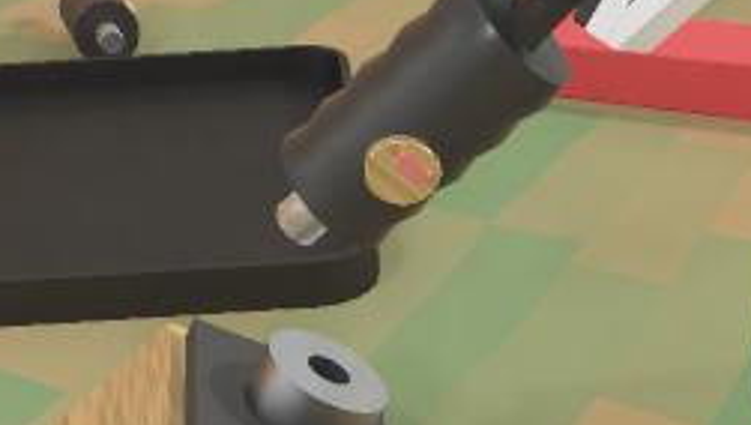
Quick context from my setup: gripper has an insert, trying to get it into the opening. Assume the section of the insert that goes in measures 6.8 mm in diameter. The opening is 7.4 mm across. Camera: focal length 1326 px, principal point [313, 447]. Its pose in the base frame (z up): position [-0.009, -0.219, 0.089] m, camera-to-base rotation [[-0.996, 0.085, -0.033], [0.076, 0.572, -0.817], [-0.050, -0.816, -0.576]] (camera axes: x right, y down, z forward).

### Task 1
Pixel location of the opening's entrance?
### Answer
[329, 369]
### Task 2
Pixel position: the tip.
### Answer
[294, 225]
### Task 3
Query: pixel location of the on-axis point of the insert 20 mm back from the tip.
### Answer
[397, 134]
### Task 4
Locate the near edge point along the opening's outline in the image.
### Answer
[324, 379]
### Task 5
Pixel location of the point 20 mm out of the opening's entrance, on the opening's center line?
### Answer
[390, 263]
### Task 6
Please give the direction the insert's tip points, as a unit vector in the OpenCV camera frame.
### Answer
[-0.66, 0.49, 0.57]
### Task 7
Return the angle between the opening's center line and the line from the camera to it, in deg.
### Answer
64
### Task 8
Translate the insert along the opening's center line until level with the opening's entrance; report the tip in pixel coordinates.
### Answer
[223, 360]
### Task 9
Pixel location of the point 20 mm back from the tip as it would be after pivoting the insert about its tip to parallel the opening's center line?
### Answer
[362, 95]
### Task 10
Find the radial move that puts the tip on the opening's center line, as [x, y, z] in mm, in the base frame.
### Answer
[-15.7, -9.1, -8.8]
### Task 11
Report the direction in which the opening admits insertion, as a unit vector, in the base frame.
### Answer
[0.49, 0.00, -0.87]
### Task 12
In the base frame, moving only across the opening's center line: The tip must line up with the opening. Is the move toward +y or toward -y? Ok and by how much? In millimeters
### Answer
9.1 mm -y
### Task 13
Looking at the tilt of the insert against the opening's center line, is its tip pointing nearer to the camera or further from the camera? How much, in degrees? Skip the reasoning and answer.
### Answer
9° further
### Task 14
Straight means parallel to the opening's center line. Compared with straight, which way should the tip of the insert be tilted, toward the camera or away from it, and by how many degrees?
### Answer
Toward the camera, 9°
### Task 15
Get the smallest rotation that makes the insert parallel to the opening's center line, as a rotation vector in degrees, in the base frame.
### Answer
[12, 15, 7]
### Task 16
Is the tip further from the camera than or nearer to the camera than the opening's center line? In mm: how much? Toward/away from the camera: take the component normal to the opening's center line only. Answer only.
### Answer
14.0 mm nearer
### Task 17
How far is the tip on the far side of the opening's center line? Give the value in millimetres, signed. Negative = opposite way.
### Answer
-14.0
